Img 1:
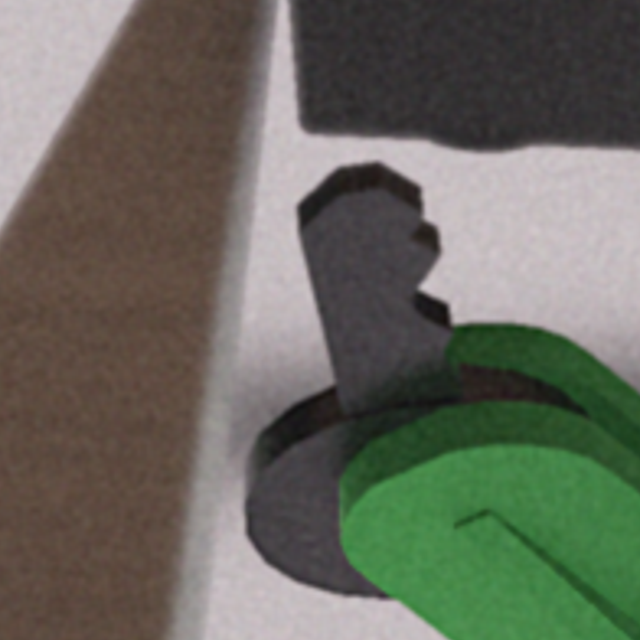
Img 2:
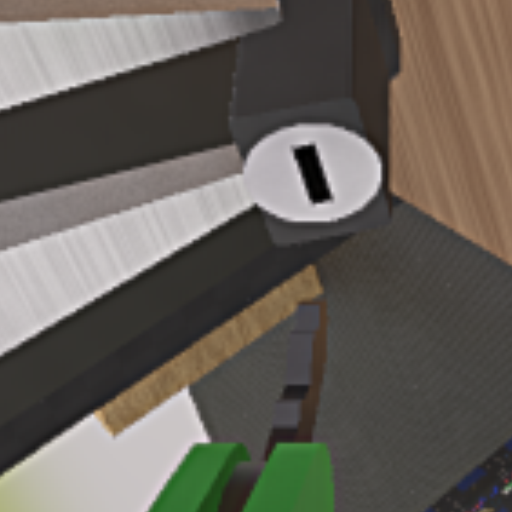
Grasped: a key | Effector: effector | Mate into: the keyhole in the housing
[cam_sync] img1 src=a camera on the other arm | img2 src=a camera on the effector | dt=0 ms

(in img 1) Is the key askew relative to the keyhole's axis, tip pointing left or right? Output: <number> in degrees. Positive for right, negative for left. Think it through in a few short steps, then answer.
Tip at (359, 177)
20 mm back along its center line: (398, 365)
If it were straight, that would be at (366, 342)
The difference has a component of 32.7 px right
At about 14.43 px/mm, that's 32.7 / 14.43 = 2.3 mm
Its rear end leans asin(2.3 / 20) = 7° that way, so its tip points left
=> -7

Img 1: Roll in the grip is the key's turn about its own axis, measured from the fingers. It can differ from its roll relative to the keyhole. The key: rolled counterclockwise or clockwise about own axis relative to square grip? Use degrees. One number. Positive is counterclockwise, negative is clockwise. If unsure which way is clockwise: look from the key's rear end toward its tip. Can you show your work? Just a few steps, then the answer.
Across its tip, its midline runs from (338, 180) to (380, 174)
Square in the fingers, that would run from (338, 180) to (380, 174)
So it's rolled about 0°
=> 0

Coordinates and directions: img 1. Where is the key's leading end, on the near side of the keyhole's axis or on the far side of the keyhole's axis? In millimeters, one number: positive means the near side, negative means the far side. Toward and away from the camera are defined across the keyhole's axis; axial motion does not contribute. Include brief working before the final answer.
Img 1: tip at (359, 177), keyhole at (484, 46)
Img 2: tip at (315, 309), keyhole at (312, 174)
Let g be the gap along the axis, d the offset away from img 1's camera, and s the offset to the right in img 1
s ≈ -7.3 mm
In img 1 it looks 8.4 mm out along the axis: 0.63 g - 0.77 d - 0.05 s = 8.4
In img 2 it looks 0.9 mm across the axis (right is positive): 0.98 d - 0.22 s = 0.9
Solving: g = 11.9 mm, d = -0.7 mm
=> 0.7

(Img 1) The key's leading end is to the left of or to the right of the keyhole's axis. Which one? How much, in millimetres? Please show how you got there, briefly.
Tip at (359, 177), keyhole at (484, 46)
Gap along the axis ≈ 11.9 mm
Pushed straight in, it lands at (354, 54)
Its miss has a component of 130.4 px left
Scale that way ≈ 17.83 px/mm
Offset = 130.4 / 17.83 = 7.3 mm
=> 7.3 mm left

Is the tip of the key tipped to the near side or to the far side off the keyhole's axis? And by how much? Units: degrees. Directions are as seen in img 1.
5° to the far side

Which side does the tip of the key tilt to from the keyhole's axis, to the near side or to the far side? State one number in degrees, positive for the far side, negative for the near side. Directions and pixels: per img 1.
5

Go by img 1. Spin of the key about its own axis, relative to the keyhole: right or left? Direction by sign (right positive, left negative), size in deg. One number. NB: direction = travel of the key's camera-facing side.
9

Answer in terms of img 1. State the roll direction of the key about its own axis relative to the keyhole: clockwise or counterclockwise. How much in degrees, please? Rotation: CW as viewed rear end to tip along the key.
9° clockwise
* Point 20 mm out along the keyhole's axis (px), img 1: (475, 241)
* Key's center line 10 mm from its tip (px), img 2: (300, 386)
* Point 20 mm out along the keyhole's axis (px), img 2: (305, 327)
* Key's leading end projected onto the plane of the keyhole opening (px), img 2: (319, 221)

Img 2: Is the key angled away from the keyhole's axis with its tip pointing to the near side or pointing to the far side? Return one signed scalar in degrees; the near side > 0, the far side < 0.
-5

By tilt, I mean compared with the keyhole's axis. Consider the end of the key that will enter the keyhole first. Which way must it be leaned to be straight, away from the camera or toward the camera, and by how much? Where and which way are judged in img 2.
Toward the camera, 5°
